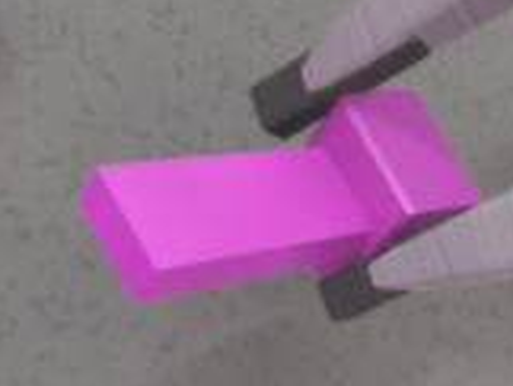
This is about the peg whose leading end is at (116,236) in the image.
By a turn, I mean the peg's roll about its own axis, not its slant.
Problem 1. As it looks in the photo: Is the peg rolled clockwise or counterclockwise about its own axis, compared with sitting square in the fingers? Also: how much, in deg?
counterclockwise, 15 degrees
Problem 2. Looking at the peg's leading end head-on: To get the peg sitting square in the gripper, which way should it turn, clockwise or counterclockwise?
clockwise
